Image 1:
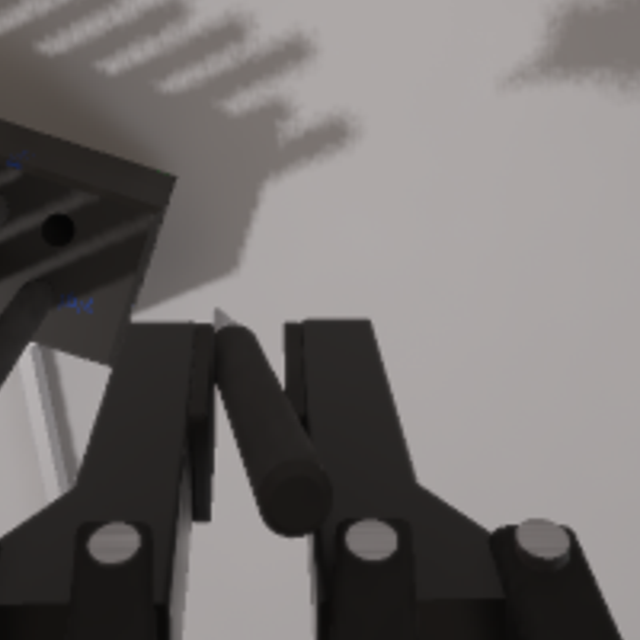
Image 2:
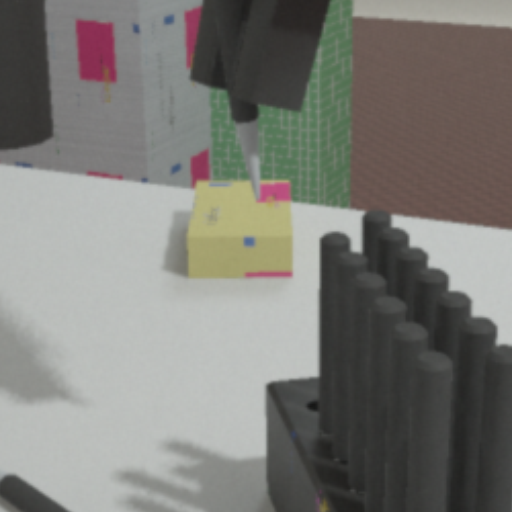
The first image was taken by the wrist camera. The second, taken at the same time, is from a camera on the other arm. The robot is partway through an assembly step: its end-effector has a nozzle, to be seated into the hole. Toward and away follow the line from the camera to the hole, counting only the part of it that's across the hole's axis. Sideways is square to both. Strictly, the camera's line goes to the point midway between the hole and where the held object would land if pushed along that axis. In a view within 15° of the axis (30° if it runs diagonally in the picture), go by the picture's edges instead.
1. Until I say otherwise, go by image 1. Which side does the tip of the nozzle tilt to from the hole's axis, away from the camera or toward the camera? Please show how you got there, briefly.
Tip at x=217, y=311
50 mm back along its center line: x=269, y=436
If it were straight, that would be at x=194, y=470
The difference has a component of 59.4 px toward the camera
At about 9.8 px/mm, that's 59.4 / 9.8 = 6.1 mm
Its rear end leans asin(6.1 / 50) = 7° that way, so its tip points away from the camera
=> Away
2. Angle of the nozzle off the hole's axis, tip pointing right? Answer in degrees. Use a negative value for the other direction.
-6
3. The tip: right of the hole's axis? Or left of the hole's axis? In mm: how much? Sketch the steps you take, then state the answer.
Tip at x=217, y=311, hole at x=58, y=229
Gap along the axis ≈ 42.3 mm
Pushed straight in, it lands at x=227, y=238
Its miss has a component of 157.7 px right
Scale that way ≈ 5.35 px/mm
Offset = 157.7 / 5.35 = 29.5 mm
=> 29.5 mm right
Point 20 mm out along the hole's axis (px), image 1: x=35, y=259
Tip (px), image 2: x=257, y=199
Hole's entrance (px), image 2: x=319, y=406
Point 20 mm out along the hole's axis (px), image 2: x=320, y=328
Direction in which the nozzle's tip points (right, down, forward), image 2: [0.13, 0.94, 0.32]
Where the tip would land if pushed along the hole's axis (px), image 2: x=260, y=357
